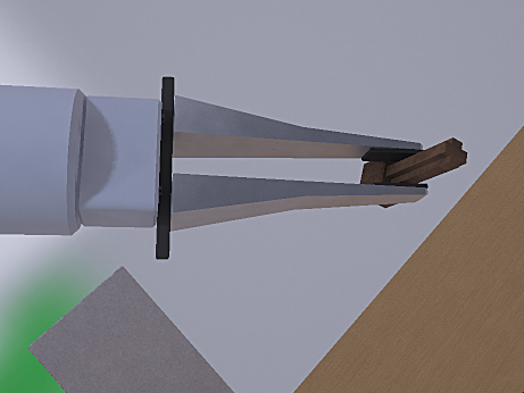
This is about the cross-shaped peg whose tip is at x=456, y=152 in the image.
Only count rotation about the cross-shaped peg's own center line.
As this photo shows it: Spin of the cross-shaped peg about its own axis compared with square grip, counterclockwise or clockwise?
Clockwise

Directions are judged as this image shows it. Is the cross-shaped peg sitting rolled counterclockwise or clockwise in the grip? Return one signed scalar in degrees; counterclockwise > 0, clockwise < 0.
-17

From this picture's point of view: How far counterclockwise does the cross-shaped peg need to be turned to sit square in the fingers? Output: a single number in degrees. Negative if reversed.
17

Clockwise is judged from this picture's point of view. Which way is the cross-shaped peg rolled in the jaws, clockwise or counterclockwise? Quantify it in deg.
Clockwise, 17 deg
